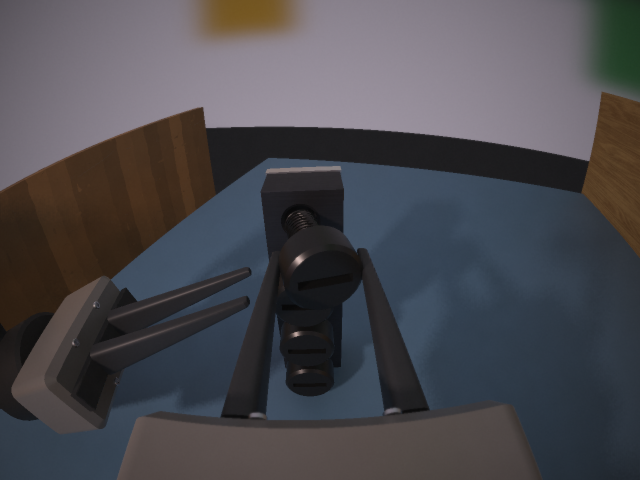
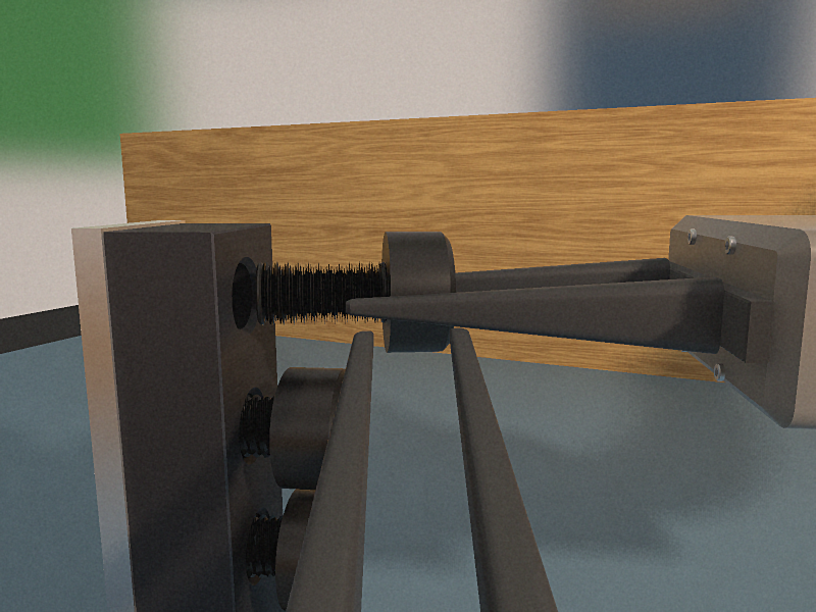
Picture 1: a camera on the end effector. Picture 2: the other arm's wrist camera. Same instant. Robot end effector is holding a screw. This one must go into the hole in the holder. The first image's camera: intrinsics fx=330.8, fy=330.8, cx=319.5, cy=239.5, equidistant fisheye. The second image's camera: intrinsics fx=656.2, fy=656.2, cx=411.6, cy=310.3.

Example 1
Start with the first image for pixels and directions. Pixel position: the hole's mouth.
(300, 221)
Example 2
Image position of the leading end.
(300, 223)
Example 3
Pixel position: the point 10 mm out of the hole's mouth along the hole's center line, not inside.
(300, 229)
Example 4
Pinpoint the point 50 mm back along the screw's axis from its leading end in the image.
(321, 271)
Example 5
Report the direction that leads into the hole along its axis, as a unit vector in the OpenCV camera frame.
[-0.02, -0.51, 0.86]
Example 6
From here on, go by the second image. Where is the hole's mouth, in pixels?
(246, 296)
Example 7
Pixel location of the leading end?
(258, 293)
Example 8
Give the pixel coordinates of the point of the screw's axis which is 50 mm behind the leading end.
(420, 292)
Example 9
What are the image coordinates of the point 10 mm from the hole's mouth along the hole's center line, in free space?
(278, 296)
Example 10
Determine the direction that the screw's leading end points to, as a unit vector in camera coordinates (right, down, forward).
[-0.99, 0.01, -0.12]
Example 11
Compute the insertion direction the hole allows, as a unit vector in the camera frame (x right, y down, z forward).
[-0.99, -0.02, 0.11]
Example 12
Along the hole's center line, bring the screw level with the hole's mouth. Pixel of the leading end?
(246, 293)
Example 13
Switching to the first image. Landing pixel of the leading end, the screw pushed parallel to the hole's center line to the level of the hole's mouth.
(300, 220)
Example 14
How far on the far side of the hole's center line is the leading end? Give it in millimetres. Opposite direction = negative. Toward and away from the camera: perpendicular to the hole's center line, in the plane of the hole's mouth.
-1
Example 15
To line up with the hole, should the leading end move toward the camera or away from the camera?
away
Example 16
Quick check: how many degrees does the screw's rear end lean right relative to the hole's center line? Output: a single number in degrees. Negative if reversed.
13.2
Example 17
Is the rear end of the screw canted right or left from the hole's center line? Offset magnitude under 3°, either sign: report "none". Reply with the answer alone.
right
